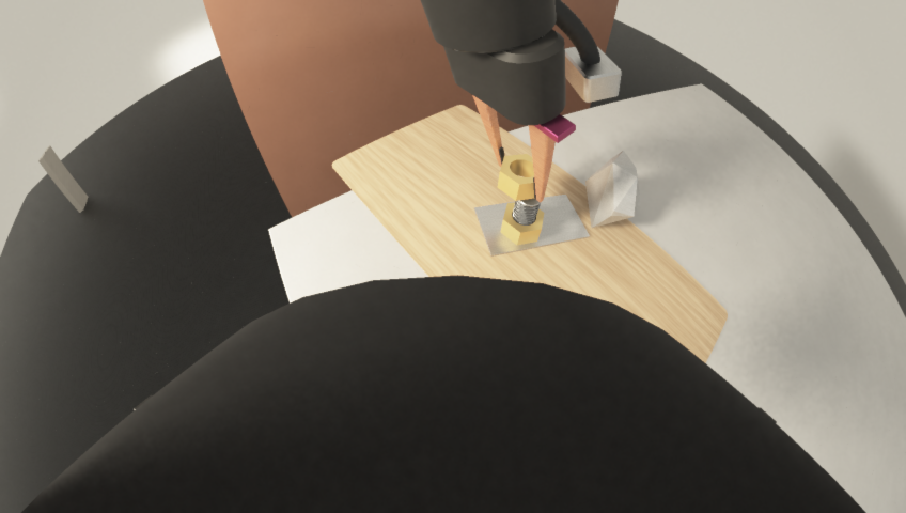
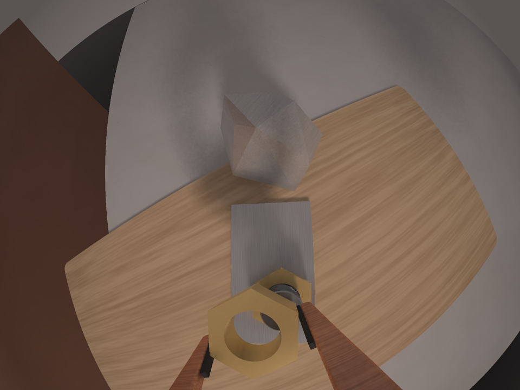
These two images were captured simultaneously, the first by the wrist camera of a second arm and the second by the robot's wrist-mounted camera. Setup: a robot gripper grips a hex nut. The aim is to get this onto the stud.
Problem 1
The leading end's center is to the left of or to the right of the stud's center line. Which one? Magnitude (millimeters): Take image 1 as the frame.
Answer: 11.2 mm left
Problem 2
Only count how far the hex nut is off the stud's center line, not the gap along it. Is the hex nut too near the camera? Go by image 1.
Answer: No
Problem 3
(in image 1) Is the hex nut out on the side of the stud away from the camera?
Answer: Yes
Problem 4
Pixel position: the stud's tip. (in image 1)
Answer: (529,196)
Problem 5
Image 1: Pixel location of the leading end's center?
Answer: (519,184)
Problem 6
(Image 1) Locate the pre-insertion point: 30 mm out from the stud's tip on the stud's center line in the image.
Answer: (535,172)
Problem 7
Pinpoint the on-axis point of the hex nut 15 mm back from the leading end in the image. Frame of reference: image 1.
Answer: (522,172)
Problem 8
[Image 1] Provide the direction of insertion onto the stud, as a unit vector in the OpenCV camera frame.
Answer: [-0.01, 0.56, 0.83]
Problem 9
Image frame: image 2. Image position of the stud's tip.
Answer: (281,311)
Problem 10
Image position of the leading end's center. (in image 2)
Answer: (257,323)
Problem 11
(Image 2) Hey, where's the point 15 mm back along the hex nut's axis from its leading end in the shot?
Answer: (253,333)
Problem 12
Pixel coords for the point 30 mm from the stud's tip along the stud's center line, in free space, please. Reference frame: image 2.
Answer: (281,329)
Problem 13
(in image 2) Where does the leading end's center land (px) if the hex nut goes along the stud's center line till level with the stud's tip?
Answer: (258,321)
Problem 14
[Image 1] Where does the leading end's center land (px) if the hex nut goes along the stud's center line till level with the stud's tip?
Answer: (519,187)
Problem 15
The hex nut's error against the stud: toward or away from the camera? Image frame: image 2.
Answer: Away
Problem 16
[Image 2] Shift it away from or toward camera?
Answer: Toward
